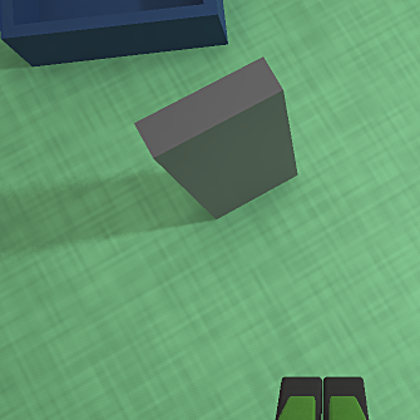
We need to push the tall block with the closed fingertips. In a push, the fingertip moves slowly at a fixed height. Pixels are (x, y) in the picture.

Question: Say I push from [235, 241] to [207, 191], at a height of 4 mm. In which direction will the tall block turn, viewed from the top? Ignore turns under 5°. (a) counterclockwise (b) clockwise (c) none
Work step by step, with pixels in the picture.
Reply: In the picture, it goes mostly up.
The center of mass is at [234, 155]. Projected to the push's height, it's at [250, 184].
The push's line passes left of the center of mass.
Pushing up, left of the center of mass, turns it clockwise.
Answer: b
